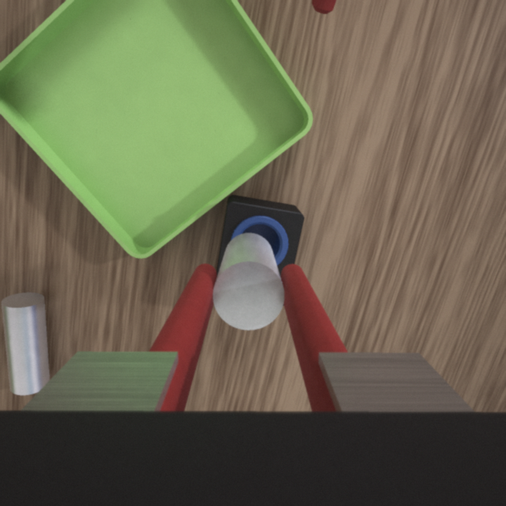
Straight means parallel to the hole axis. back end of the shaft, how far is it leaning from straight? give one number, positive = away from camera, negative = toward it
-6°

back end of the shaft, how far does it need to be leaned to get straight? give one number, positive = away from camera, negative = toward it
+6°

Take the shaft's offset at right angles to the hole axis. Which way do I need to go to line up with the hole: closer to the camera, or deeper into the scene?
Deeper into the scene.

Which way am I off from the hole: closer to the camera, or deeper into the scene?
Closer to the camera.

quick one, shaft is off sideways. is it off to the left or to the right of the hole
to the left
